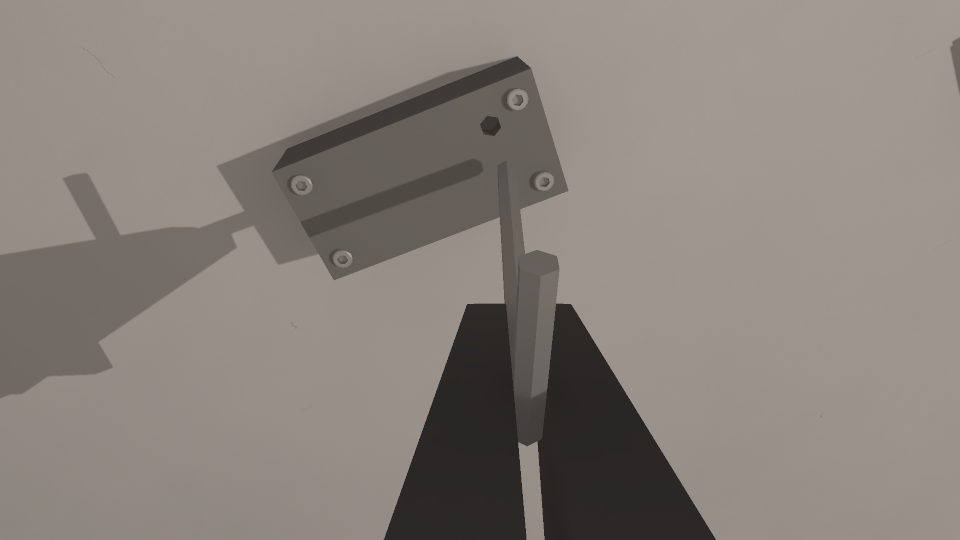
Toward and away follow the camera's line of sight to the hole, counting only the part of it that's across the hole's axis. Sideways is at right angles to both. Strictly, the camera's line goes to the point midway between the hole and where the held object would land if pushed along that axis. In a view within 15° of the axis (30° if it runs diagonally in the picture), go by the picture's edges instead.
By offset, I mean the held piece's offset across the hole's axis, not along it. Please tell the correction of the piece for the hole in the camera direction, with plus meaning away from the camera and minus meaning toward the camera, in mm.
-9.3 mm
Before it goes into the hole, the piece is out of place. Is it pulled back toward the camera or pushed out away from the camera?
Pushed out
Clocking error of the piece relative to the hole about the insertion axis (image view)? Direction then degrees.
CW 20 deg
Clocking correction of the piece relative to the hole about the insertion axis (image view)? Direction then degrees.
CCW 20 deg
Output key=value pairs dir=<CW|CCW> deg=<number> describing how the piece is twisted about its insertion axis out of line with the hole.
dir=CW deg=20
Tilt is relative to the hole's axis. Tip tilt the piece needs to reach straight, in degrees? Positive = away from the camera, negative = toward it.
+5°
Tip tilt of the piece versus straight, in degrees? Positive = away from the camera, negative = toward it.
-5°
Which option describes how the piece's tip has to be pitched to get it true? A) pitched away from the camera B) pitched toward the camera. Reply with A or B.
A
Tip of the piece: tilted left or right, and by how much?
Right by 9°
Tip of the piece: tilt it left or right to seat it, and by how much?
Left by 9°
